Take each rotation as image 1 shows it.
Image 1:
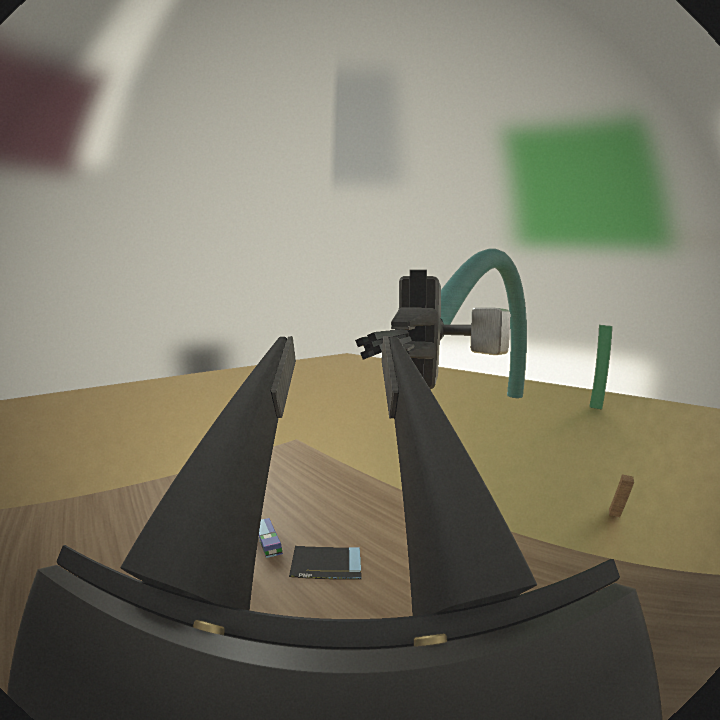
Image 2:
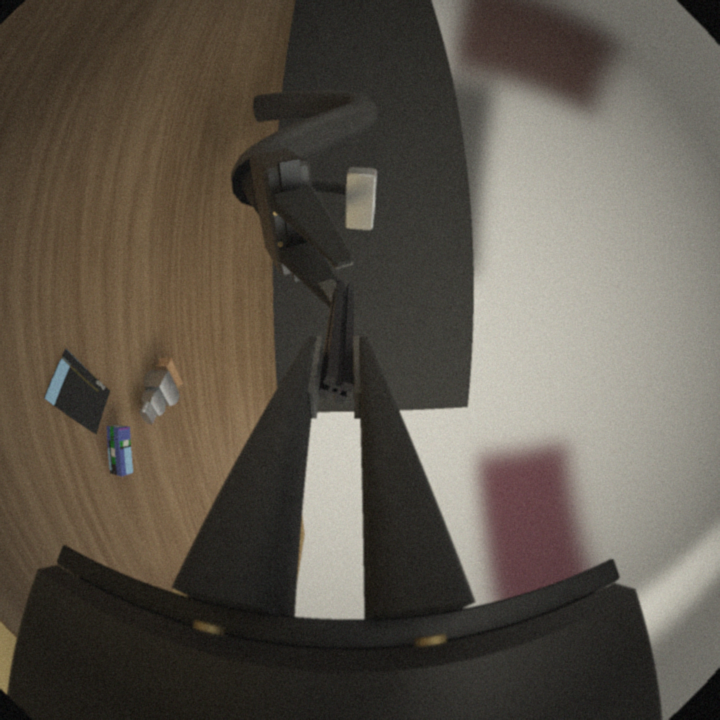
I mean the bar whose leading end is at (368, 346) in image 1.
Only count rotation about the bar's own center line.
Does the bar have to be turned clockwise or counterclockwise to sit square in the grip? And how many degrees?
Clockwise, 24°
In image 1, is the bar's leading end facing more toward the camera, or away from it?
Toward
